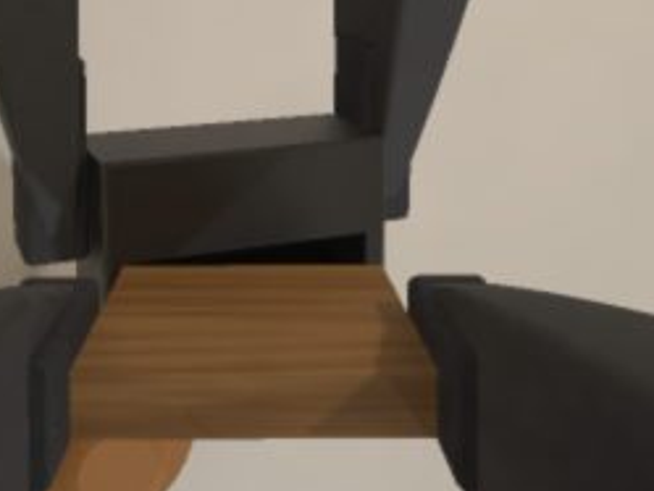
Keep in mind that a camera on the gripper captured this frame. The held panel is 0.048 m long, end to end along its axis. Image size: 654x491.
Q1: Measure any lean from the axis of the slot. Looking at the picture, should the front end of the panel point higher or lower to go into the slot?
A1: higher
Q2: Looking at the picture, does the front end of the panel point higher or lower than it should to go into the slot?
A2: lower
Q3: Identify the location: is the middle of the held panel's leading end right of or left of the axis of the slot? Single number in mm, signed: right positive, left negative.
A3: -3
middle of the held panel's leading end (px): (253, 288)
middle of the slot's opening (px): (254, 271)
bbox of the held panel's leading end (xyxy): [123, 264, 382, 312]
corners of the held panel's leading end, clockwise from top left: (123, 266), (382, 264), (382, 310), (124, 312)
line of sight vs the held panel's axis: 15°
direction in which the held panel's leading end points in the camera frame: [-0.01, -0.02, 1.00]
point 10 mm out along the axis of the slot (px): (277, 292)
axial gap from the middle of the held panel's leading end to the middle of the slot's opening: 7 mm
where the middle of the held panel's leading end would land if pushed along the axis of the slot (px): (236, 273)
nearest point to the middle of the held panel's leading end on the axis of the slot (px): (271, 286)
